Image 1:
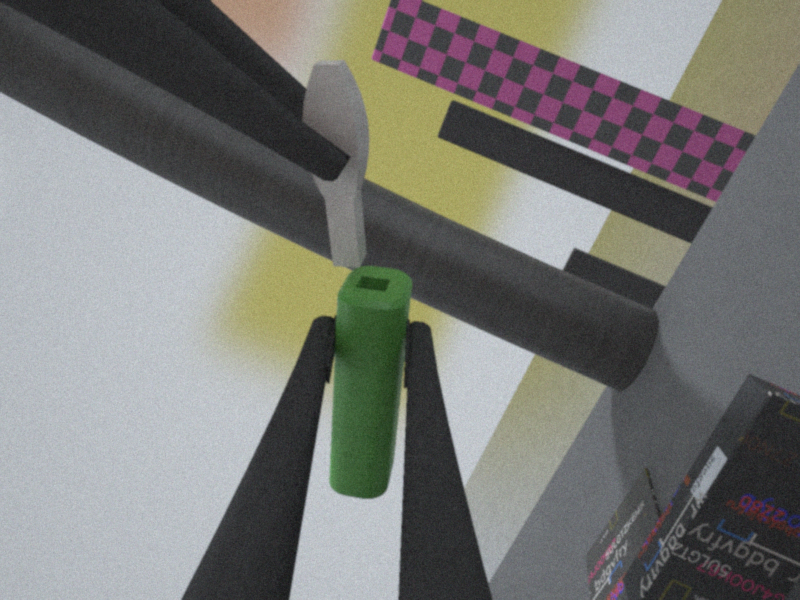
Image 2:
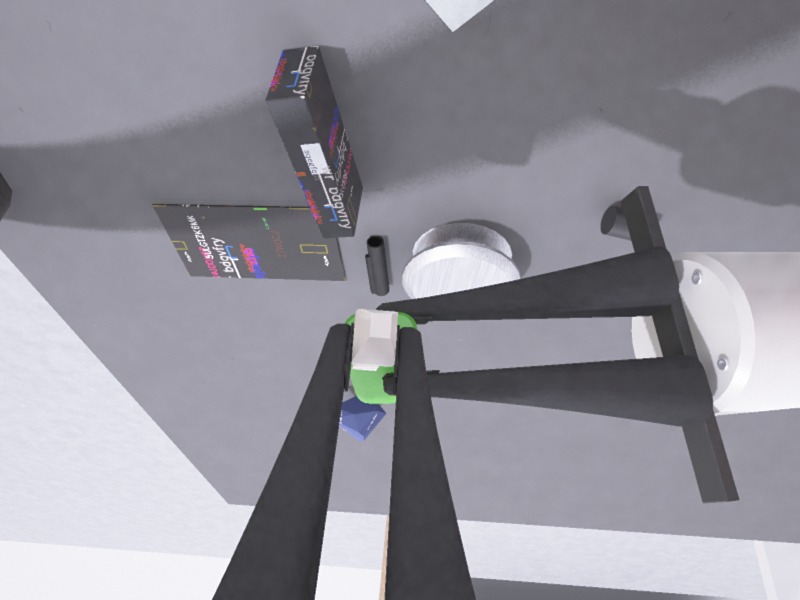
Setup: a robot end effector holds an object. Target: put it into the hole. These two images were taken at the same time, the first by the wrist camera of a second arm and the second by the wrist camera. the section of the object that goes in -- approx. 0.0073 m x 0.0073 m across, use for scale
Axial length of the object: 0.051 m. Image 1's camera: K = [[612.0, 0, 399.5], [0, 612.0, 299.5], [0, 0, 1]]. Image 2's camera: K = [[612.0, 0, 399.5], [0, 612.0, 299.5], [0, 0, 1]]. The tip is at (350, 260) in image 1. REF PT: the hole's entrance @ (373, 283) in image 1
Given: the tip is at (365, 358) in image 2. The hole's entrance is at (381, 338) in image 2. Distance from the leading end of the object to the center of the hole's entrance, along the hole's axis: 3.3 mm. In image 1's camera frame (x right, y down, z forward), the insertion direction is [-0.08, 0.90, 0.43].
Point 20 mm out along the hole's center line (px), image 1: (378, 210)
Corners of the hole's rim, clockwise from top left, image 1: (361, 275), (390, 279), (385, 291), (355, 287)
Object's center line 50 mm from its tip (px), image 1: (329, 66)
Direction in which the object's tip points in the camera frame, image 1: [0.05, 0.85, 0.53]
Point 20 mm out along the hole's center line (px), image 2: (380, 318)
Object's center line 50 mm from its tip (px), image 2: (380, 326)
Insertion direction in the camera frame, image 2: [0.00, 0.36, 0.93]
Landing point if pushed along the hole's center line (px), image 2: (365, 361)
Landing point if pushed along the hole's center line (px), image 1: (349, 272)
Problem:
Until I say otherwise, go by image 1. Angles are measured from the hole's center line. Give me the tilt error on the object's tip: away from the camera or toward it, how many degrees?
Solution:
Away from the camera, 6.0°
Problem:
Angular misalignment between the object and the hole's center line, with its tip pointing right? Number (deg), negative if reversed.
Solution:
+7.9
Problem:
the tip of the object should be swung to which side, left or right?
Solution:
left
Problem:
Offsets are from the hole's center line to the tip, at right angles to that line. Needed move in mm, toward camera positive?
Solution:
6 mm
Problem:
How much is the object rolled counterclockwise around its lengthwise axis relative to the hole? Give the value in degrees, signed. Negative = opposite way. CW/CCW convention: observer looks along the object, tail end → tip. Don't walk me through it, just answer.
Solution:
-3.4
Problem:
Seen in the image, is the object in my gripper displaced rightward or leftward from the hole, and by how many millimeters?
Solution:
Leftward, 6 mm
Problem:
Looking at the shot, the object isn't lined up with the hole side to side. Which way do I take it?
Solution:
Right
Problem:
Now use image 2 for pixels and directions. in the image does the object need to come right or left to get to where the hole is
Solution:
right
